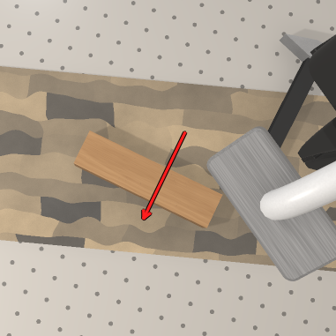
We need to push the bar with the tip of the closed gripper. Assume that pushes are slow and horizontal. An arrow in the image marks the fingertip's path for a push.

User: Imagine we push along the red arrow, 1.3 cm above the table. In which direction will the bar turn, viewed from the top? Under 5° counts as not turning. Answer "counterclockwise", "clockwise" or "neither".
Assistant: clockwise
